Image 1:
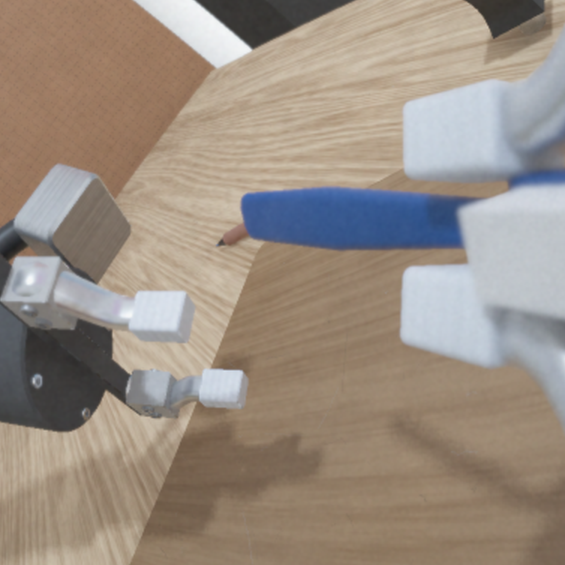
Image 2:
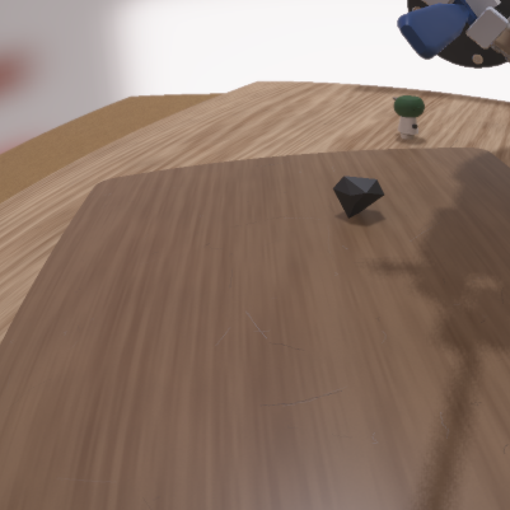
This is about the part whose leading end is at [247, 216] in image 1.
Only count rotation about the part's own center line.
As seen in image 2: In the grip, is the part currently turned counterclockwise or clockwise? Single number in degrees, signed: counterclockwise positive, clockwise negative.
-16
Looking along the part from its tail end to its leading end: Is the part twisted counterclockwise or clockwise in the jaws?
Counterclockwise
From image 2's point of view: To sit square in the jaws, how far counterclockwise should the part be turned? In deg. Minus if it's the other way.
16
